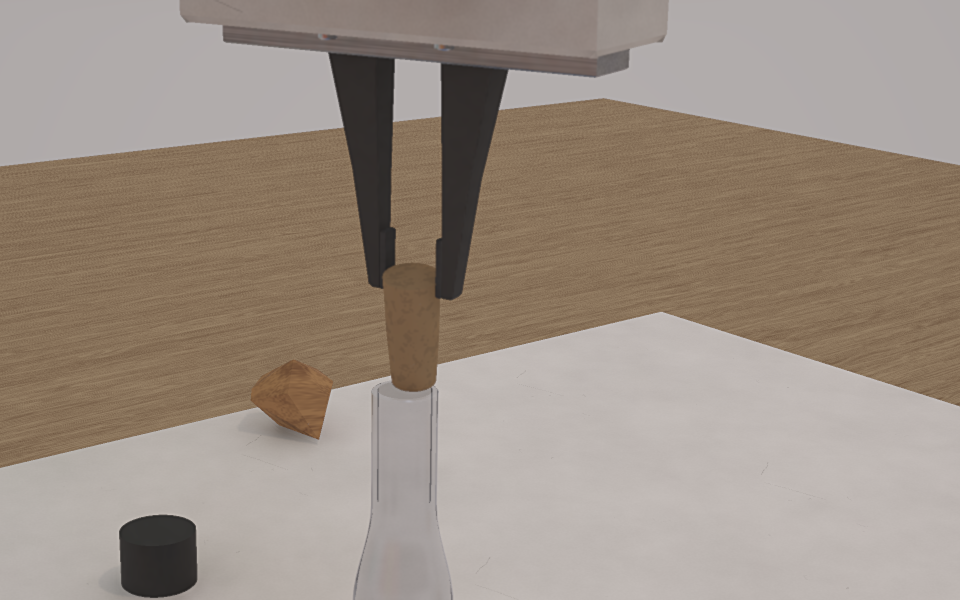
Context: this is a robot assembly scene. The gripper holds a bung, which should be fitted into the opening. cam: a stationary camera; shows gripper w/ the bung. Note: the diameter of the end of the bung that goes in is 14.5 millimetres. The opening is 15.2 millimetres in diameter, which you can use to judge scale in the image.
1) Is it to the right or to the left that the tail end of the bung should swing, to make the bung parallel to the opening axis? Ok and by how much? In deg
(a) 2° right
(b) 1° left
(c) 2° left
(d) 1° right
a

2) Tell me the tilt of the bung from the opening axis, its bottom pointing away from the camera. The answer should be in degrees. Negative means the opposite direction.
13

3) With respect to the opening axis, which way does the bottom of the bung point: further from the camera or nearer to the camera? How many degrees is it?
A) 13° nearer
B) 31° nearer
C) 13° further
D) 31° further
C

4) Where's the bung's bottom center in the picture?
(413, 379)

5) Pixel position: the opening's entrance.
(405, 389)

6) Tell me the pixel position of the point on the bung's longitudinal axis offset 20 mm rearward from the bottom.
(412, 317)

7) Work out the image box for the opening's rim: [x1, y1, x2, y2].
[377, 381, 432, 399]

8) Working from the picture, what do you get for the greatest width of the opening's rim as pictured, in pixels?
55

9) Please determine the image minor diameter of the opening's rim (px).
18

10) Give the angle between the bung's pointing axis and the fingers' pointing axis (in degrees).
13

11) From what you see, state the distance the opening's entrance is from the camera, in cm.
44.1 cm

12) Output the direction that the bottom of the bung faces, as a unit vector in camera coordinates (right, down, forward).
[0.00, 0.87, 0.49]

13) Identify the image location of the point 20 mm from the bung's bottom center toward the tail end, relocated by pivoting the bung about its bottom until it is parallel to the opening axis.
(414, 310)

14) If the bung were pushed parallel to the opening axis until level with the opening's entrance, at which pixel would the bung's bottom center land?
(413, 388)

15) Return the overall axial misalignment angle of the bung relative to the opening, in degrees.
13
